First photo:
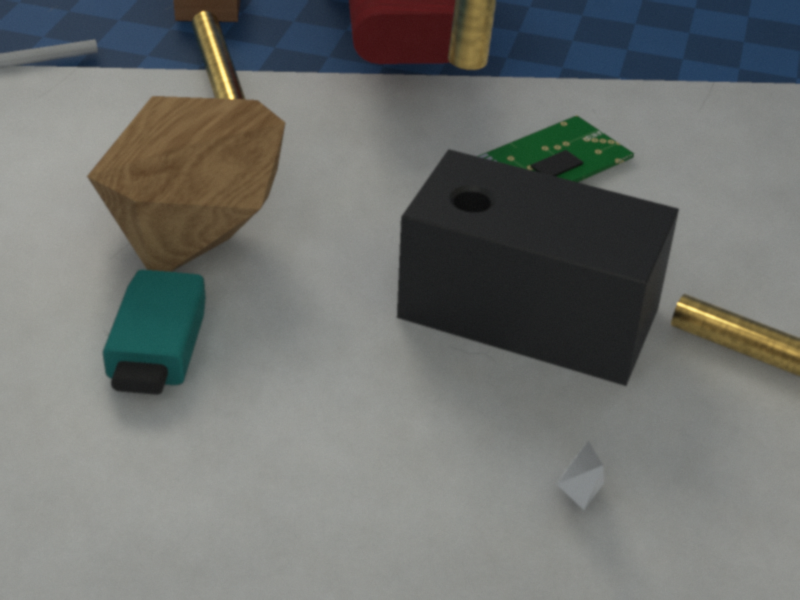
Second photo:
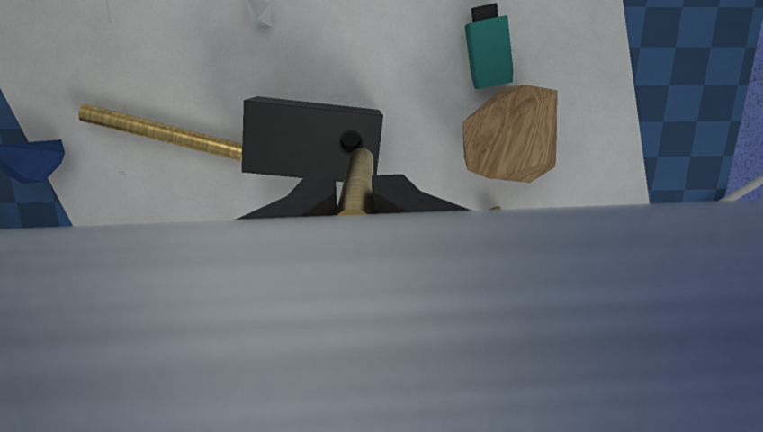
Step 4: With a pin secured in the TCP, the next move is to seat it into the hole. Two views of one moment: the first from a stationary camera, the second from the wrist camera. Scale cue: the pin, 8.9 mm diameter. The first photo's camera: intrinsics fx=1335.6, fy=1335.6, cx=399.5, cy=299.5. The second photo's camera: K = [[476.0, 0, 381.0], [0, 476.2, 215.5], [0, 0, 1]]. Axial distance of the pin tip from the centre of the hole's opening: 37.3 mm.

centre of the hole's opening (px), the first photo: [472, 198]
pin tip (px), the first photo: [467, 59]
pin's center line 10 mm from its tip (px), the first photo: [473, 19]
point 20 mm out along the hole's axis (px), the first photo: [478, 129]
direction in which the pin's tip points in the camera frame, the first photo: [-0.09, 0.76, 0.64]
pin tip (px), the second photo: [361, 159]
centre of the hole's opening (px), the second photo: [350, 143]
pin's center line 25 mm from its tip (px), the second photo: [359, 175]
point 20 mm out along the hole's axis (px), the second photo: [350, 150]
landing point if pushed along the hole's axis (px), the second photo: [359, 144]
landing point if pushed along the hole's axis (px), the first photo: [457, 193]
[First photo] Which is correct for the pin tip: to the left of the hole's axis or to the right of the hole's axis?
left
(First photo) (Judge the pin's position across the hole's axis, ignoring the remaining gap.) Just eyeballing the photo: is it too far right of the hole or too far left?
It's too far left.
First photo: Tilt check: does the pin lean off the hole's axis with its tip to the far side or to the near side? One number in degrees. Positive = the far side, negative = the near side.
-1
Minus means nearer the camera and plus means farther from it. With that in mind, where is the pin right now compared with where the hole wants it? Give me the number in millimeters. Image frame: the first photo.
+1.6 mm
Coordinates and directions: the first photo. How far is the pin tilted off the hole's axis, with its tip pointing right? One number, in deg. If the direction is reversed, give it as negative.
-3
